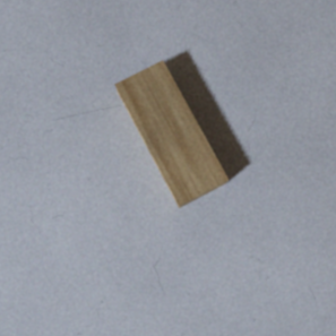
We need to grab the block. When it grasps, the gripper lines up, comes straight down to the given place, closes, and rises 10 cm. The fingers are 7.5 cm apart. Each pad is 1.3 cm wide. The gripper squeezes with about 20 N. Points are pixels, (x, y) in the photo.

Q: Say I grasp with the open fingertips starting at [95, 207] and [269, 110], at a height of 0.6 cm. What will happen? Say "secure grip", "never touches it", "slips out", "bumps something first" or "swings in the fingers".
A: secure grip
